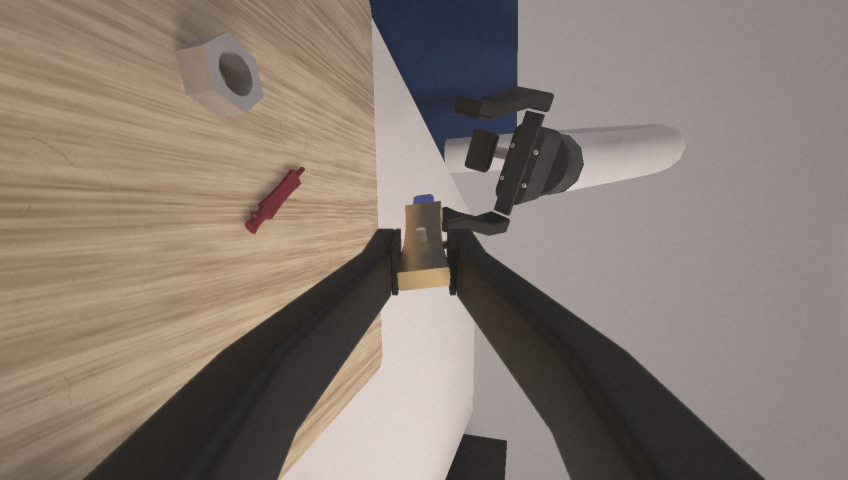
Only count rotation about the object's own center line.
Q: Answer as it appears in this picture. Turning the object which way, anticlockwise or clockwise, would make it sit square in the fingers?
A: clockwise
